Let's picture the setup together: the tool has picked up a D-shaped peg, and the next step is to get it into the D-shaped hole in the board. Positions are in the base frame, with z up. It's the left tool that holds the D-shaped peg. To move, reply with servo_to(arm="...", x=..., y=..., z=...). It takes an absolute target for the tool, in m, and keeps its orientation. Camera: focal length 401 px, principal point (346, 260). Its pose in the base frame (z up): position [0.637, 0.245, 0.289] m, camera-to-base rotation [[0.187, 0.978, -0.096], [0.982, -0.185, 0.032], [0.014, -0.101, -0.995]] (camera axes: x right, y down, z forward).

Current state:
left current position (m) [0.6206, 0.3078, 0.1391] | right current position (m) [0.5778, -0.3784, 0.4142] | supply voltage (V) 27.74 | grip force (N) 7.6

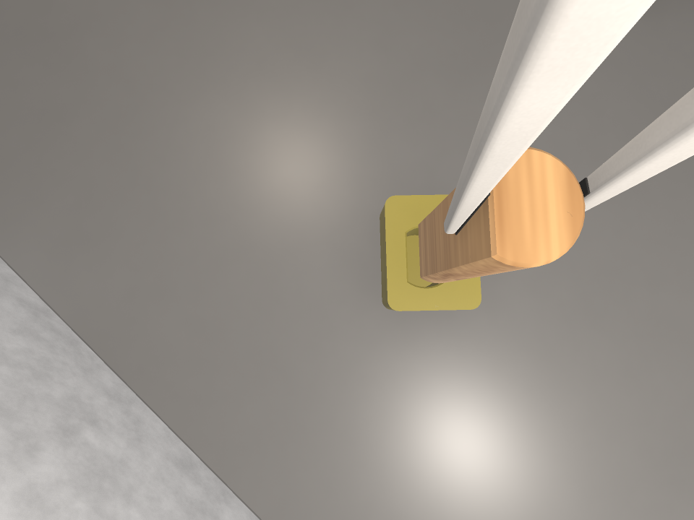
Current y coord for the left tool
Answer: 0.3078
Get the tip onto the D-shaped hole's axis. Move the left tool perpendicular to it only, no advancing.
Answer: servo_to(arm="left", x=0.6205, y=0.3071, z=0.1391)
